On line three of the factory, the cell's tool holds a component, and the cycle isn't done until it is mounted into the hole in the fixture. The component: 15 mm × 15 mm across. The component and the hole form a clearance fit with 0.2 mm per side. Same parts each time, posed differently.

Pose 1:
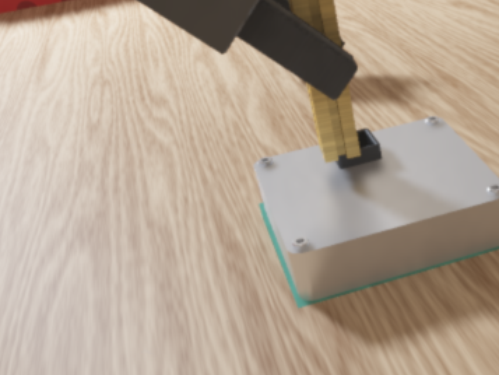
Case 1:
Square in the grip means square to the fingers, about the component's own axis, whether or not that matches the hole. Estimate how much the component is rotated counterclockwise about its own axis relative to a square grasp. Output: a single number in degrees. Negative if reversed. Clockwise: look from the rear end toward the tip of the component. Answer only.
0
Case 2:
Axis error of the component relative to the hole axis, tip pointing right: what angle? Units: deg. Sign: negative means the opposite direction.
0
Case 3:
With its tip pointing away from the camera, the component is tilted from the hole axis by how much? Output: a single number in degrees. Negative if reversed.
0
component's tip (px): [339, 151]

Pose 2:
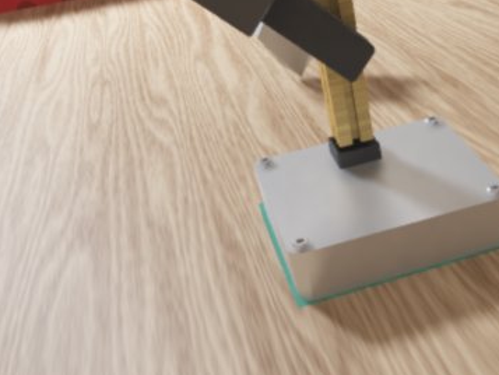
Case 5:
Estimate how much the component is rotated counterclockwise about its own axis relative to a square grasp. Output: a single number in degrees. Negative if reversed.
0
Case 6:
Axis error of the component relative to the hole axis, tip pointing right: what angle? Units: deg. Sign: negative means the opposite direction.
0
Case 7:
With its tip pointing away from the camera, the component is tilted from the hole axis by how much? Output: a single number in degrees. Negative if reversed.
0
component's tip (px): [352, 135]

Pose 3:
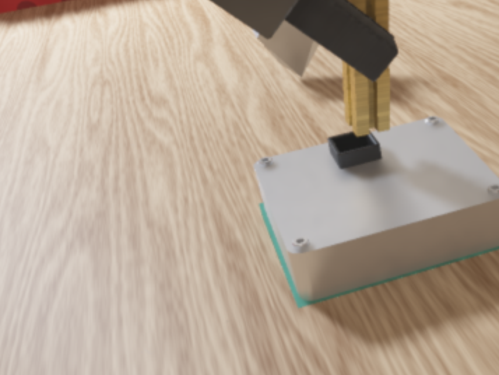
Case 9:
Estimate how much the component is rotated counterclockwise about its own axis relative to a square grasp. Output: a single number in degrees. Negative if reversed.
12
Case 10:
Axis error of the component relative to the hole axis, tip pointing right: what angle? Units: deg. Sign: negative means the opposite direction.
-7
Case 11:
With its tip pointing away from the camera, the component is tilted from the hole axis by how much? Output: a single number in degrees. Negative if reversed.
3
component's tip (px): [367, 125]

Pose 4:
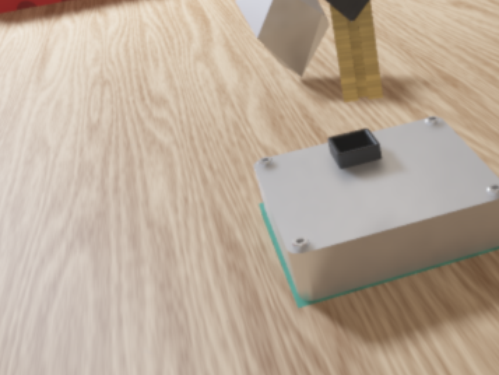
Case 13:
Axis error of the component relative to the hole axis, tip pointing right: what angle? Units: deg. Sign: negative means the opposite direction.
-1
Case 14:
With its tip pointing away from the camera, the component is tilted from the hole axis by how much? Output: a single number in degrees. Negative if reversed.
-7
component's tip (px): [362, 94]

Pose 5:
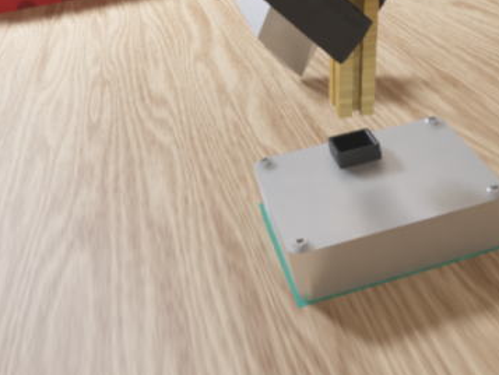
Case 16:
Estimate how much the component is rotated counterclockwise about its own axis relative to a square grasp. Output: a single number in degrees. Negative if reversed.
30
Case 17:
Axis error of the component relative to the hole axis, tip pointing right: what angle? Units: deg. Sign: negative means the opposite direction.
-9
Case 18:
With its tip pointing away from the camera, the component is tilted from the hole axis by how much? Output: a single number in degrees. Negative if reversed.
10
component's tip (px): [351, 106]

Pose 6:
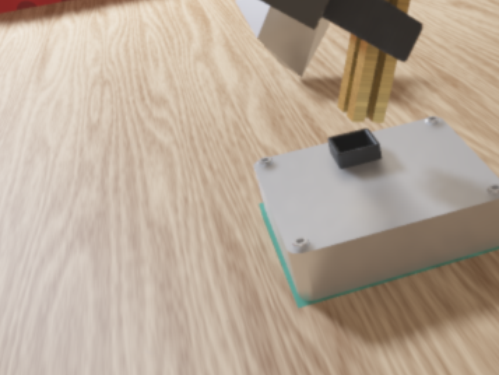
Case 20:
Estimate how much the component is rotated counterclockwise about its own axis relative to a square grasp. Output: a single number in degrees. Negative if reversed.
1
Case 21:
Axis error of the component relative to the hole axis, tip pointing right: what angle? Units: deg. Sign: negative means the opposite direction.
-20
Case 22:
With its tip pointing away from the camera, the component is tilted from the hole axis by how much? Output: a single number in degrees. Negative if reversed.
-2
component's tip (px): [360, 115]

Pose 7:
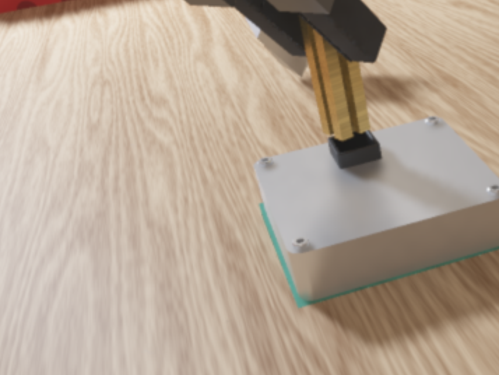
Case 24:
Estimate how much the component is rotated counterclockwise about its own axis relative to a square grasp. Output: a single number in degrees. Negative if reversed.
-18
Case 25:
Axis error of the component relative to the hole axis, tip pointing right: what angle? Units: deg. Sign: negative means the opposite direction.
1
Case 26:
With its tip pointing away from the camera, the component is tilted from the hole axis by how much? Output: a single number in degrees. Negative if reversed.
-5
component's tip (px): [346, 130]

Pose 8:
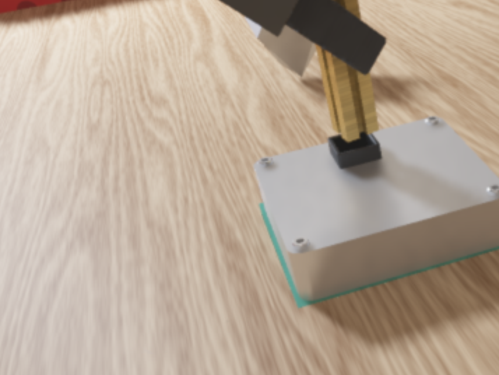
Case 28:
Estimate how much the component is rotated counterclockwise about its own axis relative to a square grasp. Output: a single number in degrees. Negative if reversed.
-2
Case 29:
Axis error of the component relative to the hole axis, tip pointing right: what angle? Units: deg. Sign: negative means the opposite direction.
1
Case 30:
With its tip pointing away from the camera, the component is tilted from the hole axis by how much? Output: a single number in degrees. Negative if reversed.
2
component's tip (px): [355, 129]
